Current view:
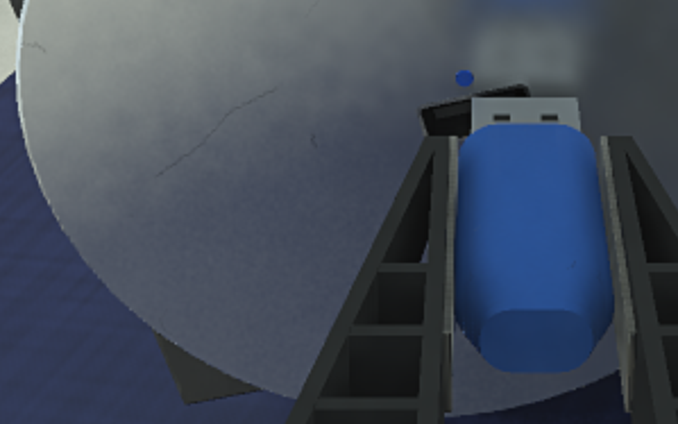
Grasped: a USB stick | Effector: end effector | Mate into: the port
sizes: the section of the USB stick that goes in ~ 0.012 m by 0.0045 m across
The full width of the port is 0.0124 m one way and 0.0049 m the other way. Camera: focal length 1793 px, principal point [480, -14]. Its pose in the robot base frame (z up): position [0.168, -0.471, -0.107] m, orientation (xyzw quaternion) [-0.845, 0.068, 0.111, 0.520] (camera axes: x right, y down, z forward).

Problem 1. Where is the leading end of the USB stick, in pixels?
[524, 114]
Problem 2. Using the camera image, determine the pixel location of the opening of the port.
[476, 115]
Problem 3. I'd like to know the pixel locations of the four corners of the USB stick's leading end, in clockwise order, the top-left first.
[471, 96], [577, 96], [576, 131], [471, 131]
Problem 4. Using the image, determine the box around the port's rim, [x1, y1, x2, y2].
[419, 86, 534, 144]
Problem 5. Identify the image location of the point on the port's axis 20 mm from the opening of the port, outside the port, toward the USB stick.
[469, 215]
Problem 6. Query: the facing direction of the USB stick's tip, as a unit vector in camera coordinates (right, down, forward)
[0.00, -0.36, 0.93]
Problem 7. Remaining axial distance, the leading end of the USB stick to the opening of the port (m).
0.0019 m
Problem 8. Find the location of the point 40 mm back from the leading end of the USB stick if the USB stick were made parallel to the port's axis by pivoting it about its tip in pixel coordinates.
[518, 336]
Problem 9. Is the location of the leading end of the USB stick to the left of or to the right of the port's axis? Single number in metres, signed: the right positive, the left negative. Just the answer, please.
0.0054
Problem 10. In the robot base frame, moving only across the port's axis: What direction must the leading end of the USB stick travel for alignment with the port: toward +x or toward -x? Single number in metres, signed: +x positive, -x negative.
-0.0057
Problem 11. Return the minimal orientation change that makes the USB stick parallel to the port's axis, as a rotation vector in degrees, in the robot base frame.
[6, 0, -4]
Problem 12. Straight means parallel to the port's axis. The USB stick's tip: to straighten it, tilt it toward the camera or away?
Toward, by 6°.
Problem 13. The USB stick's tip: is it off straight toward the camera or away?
Away, by 6°.
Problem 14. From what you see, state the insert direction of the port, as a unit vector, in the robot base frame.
[0.04, 1.00, 0.00]
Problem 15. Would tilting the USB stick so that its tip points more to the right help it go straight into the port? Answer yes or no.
yes
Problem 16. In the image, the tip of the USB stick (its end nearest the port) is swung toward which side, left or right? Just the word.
left
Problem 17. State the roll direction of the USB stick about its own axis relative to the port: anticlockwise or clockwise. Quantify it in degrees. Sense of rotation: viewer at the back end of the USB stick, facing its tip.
clockwise, 15°
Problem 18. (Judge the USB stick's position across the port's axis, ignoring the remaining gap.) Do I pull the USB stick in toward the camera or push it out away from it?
Push it out away from the camera, 1.7 mm.
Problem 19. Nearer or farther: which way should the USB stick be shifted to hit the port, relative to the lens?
Farther
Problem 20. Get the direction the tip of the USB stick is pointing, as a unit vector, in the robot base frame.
[-0.03, 1.00, -0.10]
